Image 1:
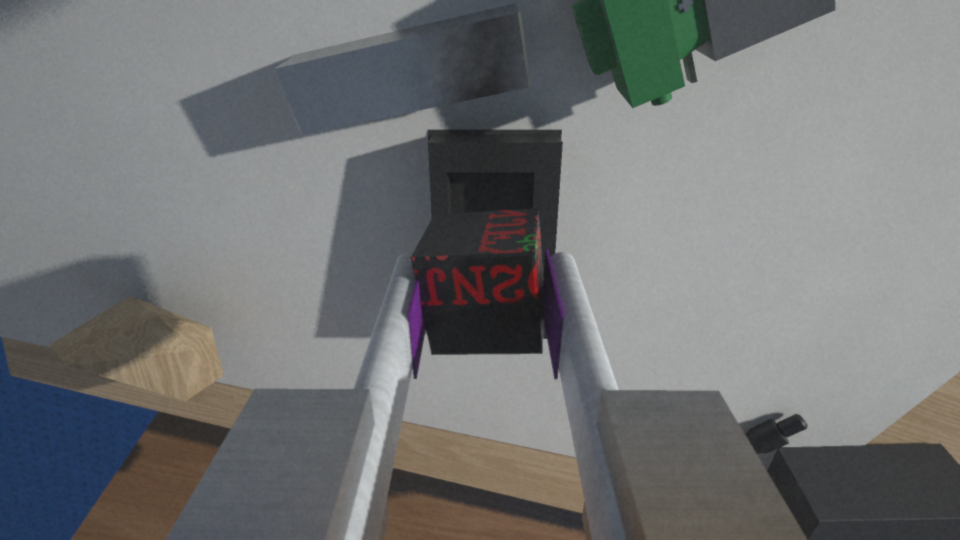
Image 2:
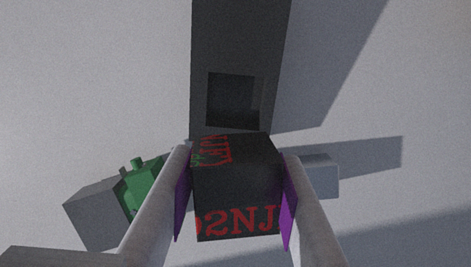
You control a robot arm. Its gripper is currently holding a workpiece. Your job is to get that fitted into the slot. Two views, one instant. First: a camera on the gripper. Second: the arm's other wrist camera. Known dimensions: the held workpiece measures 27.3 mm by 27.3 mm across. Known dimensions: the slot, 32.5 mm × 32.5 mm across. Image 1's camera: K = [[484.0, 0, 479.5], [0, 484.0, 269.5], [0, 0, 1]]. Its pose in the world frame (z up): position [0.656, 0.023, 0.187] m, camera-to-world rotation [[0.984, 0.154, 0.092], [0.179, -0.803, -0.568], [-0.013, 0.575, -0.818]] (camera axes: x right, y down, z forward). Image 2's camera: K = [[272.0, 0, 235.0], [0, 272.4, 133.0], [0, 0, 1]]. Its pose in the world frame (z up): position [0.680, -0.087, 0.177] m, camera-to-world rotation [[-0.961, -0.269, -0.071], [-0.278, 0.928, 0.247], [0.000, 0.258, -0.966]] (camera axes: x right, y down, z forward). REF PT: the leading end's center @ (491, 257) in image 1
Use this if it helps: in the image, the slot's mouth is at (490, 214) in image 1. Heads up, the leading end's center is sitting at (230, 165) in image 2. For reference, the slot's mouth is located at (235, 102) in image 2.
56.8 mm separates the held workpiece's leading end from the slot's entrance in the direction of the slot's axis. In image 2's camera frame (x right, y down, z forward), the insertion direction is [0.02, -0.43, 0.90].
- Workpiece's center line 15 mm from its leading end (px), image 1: (484, 285)
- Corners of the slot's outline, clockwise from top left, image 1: (446, 172), (534, 172), (530, 253), (449, 253)
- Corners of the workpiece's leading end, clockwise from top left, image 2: (194, 136), (264, 132), (263, 191), (199, 196)
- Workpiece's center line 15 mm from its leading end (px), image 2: (235, 186)
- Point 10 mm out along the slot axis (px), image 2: (234, 108)
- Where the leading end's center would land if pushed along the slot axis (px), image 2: (234, 113)
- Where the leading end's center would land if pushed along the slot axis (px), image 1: (490, 197)

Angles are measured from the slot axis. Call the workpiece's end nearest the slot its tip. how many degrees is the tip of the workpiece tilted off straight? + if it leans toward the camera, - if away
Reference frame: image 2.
-4°

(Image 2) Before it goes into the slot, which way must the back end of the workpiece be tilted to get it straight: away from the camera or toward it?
The back end must be tilted 4° away from the camera.

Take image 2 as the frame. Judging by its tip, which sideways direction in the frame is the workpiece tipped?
Left

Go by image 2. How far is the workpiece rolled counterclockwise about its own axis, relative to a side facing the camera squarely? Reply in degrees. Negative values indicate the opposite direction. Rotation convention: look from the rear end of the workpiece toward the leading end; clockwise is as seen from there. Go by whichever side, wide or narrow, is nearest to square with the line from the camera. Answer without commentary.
-9

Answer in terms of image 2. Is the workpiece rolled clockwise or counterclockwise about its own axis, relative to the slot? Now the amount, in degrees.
6° counterclockwise

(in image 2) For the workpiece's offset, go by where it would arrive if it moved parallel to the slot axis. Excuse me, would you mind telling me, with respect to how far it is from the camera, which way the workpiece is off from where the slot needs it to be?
Too far from the camera

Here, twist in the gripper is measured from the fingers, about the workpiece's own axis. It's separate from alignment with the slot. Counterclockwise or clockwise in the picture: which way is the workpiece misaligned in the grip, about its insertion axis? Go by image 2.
counterclockwise
